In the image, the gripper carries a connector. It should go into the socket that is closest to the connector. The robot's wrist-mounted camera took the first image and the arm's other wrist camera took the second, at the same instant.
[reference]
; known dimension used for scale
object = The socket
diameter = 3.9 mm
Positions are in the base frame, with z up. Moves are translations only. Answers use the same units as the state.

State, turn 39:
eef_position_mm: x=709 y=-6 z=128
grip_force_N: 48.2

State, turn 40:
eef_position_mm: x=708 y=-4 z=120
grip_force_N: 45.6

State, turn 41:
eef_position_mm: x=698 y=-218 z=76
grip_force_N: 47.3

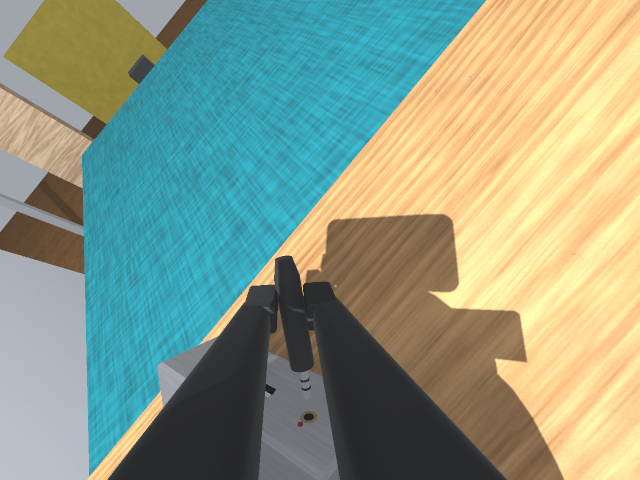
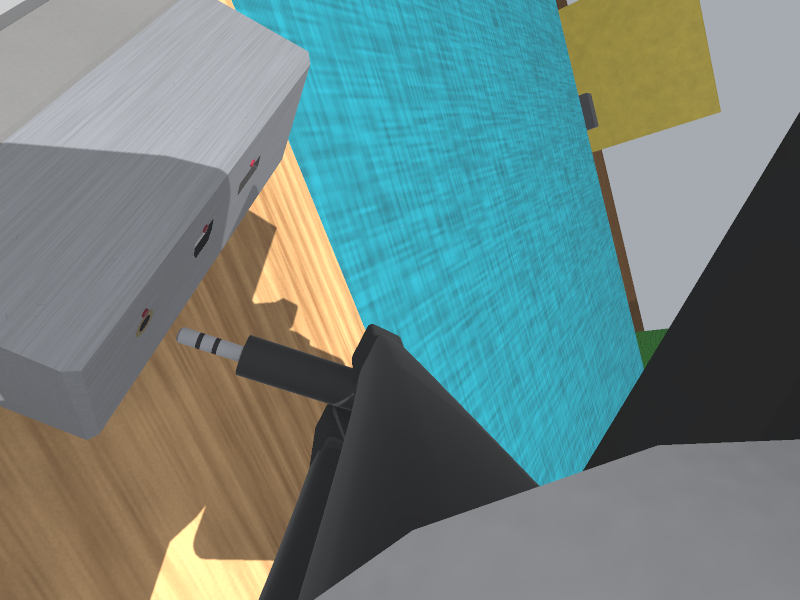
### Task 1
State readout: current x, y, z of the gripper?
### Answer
x=698 y=-218 z=76
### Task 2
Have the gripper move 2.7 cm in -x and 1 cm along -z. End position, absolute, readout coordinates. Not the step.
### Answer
x=671 y=-218 z=66
